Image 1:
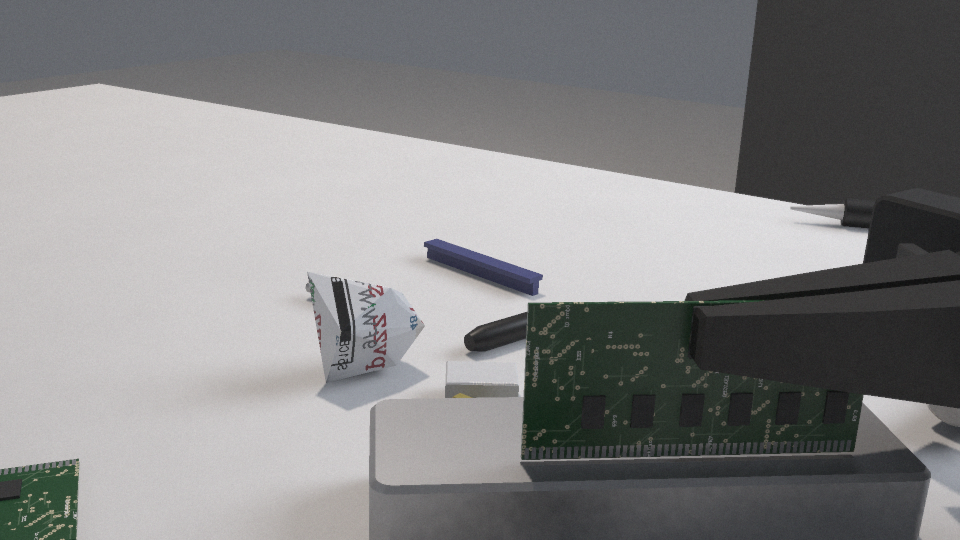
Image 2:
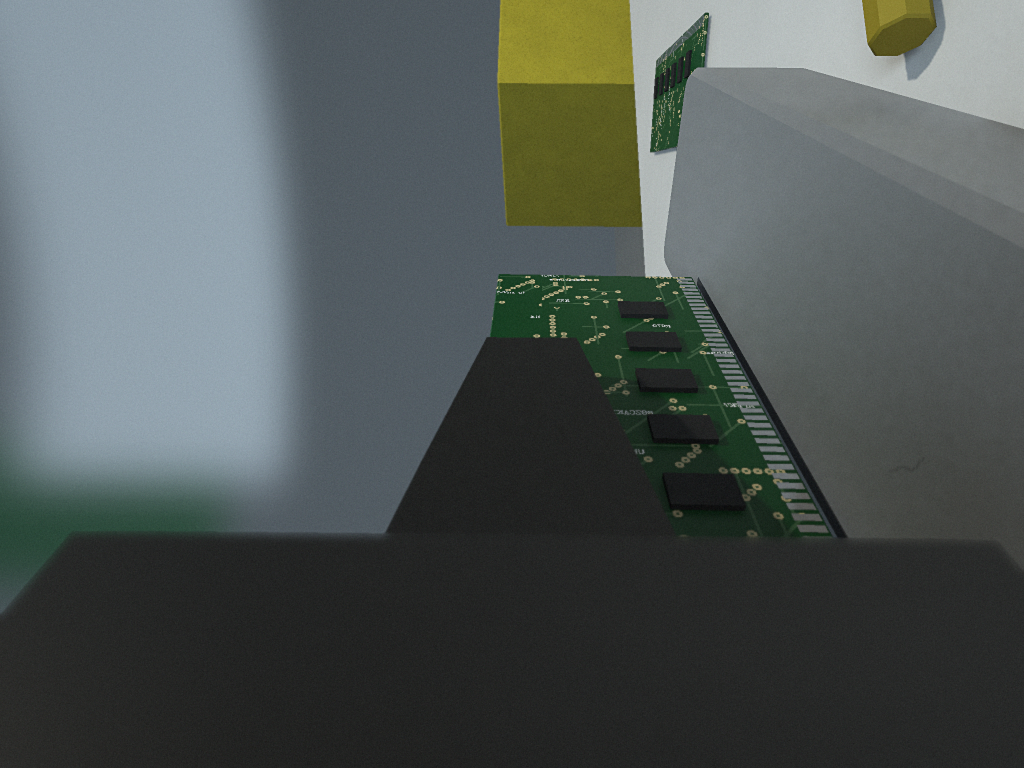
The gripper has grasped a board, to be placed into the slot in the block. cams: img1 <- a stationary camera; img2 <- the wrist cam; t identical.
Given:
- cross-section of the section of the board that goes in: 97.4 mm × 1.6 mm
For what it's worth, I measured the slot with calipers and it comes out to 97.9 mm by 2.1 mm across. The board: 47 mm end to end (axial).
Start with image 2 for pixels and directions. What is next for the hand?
It's lined up and straight, so guide it straight in.
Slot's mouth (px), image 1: (689,459)
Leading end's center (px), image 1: (689,454)
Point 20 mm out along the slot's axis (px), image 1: (696,397)
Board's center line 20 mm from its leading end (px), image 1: (696,391)
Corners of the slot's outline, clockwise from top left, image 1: (527,461), (844,454), (847,458), (528,465)
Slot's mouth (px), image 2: (760,392)
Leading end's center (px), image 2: (752,392)
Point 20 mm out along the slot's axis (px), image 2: (645,391)
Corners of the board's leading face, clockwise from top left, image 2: (694,281), (880,621), (875,630), (693,287)
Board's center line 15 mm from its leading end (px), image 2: (665,390)
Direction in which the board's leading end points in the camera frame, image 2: [1.00, 0.02, -0.01]
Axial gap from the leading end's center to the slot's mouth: 1.5 mm
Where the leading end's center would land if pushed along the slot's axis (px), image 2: (760,392)
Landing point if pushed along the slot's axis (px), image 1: (689,459)
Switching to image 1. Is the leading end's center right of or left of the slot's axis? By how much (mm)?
0.1 mm left
